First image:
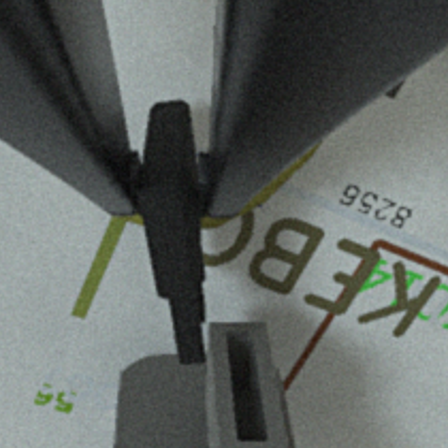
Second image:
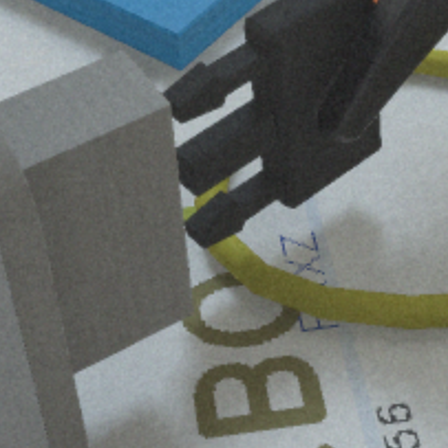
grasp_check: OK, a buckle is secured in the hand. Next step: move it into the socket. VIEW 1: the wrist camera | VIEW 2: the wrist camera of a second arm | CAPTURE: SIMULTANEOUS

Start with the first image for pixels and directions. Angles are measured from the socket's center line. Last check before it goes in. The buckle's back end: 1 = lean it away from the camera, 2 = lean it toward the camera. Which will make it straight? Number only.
1
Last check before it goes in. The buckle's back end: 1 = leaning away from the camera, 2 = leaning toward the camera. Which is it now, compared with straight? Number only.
2
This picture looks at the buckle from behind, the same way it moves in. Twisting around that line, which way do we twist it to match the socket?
Counterclockwise.
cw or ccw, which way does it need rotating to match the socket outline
ccw
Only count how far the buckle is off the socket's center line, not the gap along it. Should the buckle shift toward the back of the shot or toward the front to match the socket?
Toward the front
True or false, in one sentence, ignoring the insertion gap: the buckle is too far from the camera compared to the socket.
True, it is too far from the camera.
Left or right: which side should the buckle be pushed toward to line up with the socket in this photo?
right
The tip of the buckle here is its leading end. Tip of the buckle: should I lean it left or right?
Left.
